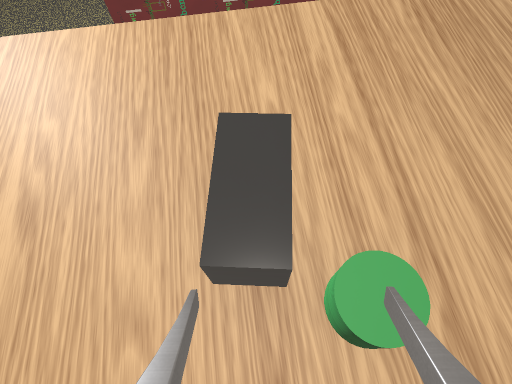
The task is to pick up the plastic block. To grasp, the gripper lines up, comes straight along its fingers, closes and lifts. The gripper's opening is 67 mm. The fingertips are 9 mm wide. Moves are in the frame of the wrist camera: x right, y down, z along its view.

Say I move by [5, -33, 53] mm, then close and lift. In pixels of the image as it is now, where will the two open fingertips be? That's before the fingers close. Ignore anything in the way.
[226, 202] and [352, 199]

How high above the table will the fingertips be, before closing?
17 mm

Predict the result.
A finger hits the plastic block on the way in.
